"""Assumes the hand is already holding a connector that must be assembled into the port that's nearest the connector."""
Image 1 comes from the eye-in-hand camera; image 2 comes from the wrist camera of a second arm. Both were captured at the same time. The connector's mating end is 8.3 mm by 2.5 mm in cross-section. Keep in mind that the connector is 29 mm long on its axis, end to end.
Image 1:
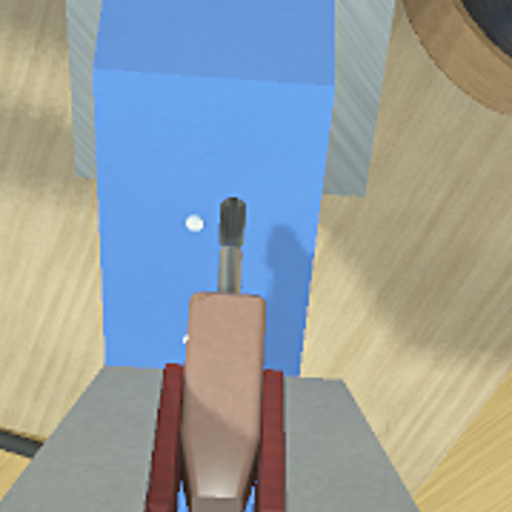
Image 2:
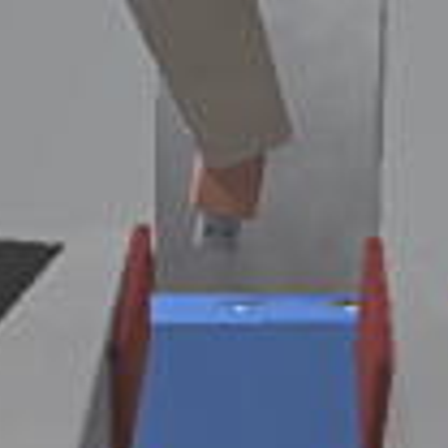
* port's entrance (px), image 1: (232, 224)
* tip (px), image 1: (230, 264)
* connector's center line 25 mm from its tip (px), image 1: (218, 475)
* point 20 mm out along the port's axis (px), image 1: (224, 360)
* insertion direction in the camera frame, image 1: [0.01, -0.80, 0.60]
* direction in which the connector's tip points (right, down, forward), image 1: [0.02, -0.89, 0.45]
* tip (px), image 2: (214, 249)
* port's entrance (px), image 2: (239, 305)
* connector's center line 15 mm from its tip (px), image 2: (229, 171)
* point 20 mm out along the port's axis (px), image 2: (241, 200)
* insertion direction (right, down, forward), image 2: [-0.03, 0.98, 0.17]
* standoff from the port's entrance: 10.7 mm
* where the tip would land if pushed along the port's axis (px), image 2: (213, 305)
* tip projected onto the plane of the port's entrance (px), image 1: (234, 193)
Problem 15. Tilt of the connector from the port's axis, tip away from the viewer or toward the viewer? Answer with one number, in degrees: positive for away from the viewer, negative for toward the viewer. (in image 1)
-10
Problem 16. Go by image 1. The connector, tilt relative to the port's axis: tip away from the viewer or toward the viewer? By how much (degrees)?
toward, 10°
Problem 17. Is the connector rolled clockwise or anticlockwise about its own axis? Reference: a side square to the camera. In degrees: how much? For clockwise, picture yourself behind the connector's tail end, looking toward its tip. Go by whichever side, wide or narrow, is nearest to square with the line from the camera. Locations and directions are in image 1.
0°
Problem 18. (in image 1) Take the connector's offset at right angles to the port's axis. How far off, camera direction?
4.9 mm too close to the camera.
